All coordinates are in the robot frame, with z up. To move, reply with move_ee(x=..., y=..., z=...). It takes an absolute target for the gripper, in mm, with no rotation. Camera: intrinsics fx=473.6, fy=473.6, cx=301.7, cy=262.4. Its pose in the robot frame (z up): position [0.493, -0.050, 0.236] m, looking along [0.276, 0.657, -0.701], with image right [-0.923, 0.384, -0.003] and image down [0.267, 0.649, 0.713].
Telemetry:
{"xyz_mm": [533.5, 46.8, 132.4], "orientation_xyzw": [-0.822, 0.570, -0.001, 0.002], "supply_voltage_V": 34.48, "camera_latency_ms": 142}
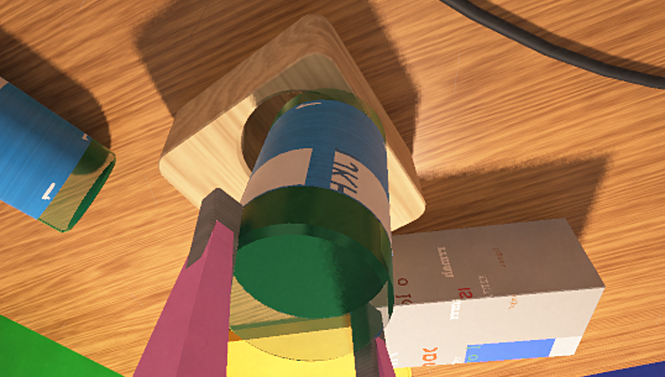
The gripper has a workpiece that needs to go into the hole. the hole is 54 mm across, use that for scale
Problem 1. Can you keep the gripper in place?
move_ee(x=533.5, y=46.8, z=132.4)

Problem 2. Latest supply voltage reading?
34.48 V

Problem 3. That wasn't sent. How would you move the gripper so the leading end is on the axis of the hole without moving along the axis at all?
move_ee(x=547.1, y=46.3, z=132.4)
